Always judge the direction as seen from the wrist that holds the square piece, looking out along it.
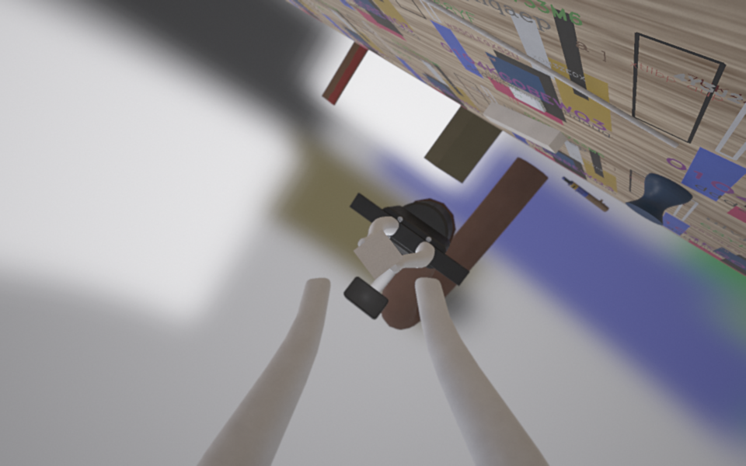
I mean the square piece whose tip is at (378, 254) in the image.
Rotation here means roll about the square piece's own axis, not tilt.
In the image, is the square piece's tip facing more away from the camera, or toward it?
Toward
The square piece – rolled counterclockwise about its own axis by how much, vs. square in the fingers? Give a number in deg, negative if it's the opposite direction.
16
